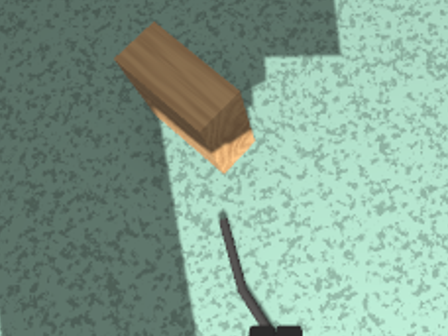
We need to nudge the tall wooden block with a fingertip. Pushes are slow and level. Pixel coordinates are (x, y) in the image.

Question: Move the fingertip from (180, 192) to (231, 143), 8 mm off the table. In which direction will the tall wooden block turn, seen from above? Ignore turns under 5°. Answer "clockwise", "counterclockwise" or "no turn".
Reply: counterclockwise
